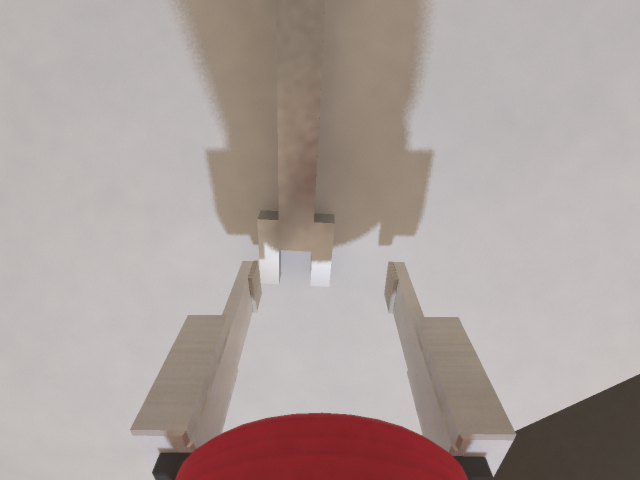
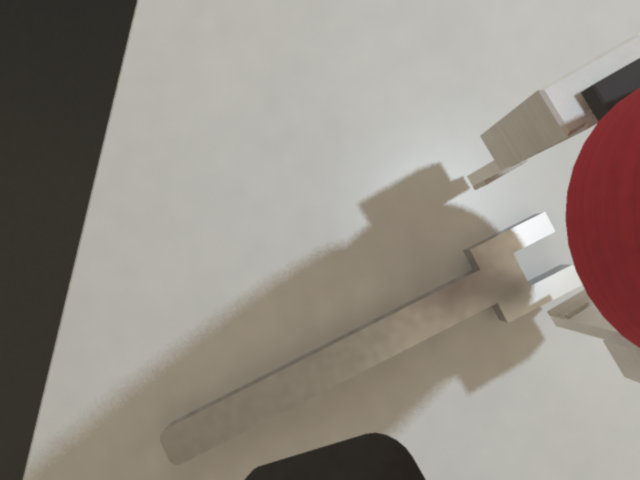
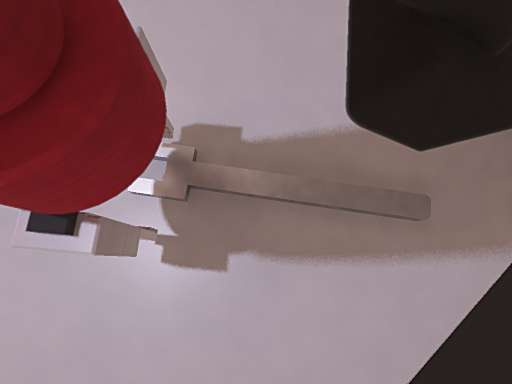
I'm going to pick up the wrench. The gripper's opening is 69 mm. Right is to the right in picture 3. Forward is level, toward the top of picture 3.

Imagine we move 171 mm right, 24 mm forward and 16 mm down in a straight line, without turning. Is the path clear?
Yes
